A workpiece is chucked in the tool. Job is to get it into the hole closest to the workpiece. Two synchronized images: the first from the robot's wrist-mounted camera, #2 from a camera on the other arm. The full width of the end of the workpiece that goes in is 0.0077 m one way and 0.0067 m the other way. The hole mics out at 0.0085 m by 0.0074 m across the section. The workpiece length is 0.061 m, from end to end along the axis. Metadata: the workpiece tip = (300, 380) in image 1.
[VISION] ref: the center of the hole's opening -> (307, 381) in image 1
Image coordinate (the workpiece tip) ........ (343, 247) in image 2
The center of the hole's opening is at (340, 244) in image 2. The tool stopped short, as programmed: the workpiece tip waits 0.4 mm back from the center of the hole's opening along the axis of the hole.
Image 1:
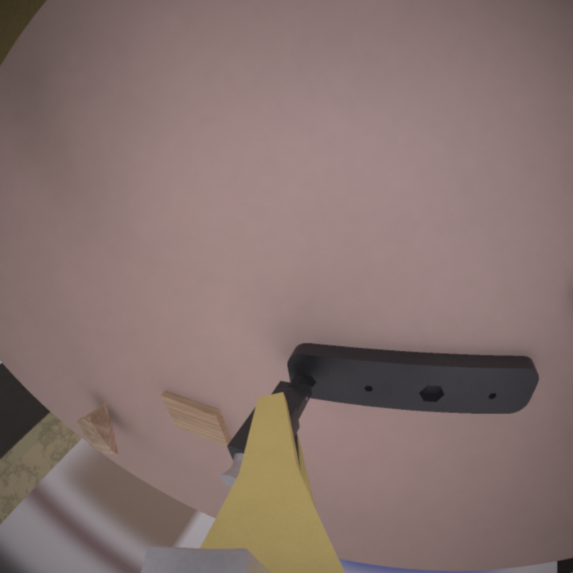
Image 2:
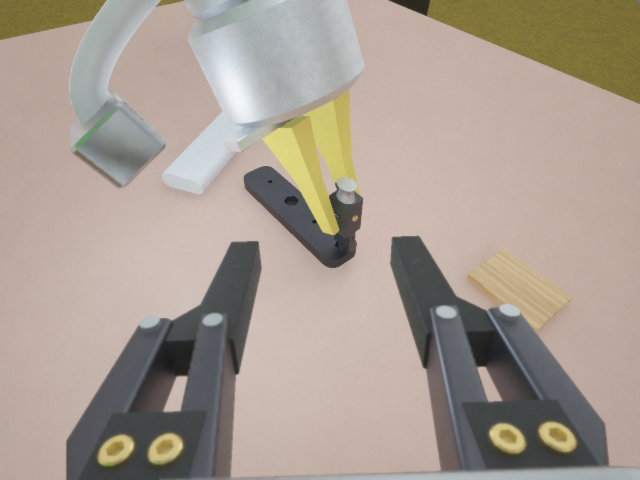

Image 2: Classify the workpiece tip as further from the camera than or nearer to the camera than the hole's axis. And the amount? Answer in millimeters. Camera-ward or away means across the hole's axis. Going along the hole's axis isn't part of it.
3 mm nearer
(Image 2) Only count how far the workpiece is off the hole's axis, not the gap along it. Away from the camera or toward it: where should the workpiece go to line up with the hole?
Away from it
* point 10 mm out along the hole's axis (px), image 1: (301, 395)
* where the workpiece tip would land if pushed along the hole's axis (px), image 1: (300, 379)
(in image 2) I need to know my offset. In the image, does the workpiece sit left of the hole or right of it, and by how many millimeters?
Right of it, 3 mm
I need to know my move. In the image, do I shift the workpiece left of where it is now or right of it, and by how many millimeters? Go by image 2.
Left of it, 3 mm
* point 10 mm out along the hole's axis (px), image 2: (341, 235)
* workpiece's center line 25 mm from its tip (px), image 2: (344, 224)
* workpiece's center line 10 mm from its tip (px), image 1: (292, 393)
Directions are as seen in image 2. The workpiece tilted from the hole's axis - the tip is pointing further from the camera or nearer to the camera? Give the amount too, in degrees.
4° further
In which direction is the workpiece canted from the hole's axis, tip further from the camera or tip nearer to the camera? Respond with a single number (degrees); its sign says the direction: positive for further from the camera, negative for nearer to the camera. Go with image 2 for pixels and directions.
+4
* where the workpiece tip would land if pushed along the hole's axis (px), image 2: (343, 248)
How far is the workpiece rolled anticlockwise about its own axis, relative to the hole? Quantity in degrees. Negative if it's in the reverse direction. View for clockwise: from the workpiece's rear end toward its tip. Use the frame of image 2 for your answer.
+2
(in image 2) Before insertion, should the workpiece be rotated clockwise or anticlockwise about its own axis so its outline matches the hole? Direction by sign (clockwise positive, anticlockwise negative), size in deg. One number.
+2
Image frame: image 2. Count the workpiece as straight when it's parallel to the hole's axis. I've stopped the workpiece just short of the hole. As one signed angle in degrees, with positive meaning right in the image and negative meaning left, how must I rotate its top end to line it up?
2°
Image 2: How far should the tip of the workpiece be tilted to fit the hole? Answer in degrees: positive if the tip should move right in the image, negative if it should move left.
-2°
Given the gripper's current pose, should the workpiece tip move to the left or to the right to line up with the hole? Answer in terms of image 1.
right
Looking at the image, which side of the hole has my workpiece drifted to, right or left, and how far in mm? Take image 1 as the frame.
Left, 3 mm
